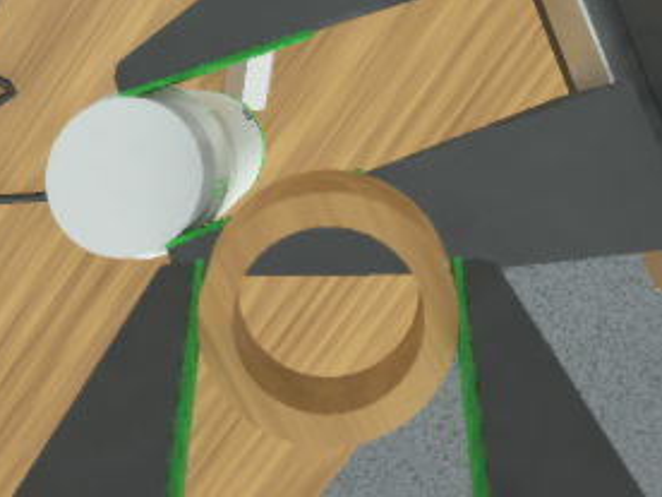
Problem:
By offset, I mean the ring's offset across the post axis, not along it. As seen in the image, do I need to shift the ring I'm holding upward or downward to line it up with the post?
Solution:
upward

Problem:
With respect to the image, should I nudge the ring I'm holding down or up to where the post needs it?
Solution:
up

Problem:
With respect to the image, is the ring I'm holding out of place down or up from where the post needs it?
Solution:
down

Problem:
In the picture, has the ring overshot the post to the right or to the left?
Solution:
It has overshot to the right.

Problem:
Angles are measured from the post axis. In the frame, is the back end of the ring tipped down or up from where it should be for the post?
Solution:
down

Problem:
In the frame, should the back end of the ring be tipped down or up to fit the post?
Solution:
up

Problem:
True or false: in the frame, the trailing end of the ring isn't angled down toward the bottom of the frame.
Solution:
False
